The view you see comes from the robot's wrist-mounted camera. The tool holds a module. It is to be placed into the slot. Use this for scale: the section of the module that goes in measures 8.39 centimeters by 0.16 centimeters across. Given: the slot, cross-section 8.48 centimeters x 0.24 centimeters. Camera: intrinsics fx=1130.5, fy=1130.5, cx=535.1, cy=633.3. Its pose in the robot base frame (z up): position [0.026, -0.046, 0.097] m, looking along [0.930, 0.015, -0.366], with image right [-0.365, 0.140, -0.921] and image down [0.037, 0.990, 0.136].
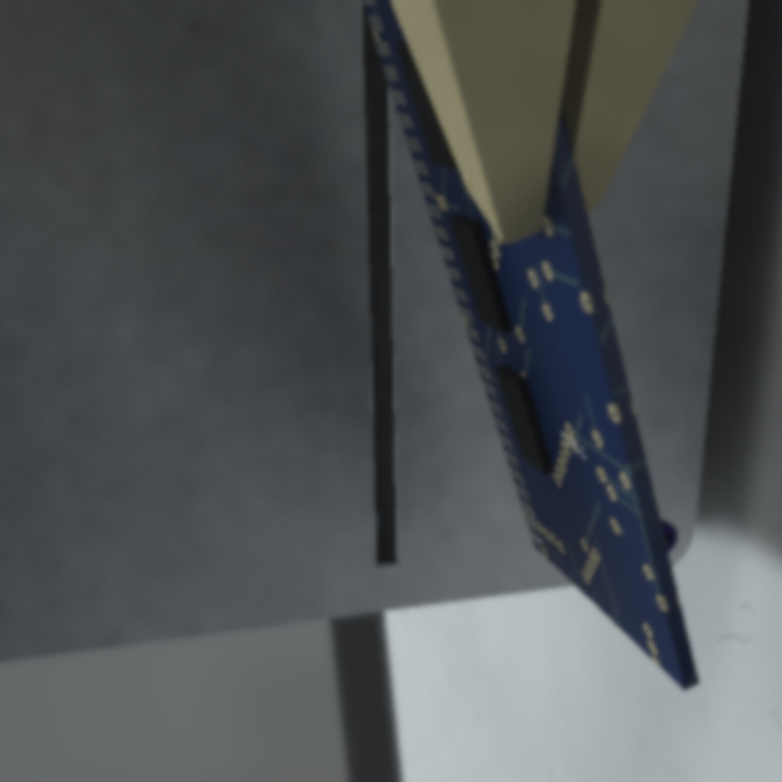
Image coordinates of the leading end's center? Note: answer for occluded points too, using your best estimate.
(421, 161)

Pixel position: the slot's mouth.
(379, 184)

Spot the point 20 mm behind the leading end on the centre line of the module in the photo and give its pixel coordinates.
(497, 183)

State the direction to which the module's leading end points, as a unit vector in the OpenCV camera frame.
[-0.38, -0.43, 0.82]

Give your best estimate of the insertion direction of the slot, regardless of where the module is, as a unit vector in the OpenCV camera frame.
[-0.39, -0.40, 0.83]

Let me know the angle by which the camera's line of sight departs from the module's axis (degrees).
18

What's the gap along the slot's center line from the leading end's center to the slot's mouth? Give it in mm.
13.5 mm

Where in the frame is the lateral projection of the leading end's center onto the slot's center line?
(418, 195)

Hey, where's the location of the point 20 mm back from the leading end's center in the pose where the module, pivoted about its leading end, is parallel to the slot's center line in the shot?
(499, 176)

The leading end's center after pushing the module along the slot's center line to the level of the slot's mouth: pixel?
(381, 154)

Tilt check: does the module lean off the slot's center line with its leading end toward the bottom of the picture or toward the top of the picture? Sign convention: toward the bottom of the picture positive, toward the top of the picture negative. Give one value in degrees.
-1

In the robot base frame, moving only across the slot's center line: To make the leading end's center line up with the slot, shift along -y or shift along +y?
+y

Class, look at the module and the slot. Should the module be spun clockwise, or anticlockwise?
clockwise

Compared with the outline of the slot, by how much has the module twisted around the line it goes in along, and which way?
Anticlockwise, 19°.

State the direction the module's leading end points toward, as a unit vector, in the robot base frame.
[0.89, -0.46, -0.01]

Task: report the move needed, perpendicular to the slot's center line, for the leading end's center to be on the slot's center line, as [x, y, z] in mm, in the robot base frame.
[1.3, 2.6, 0.3]

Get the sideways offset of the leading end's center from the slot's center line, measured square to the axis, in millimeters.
2.9
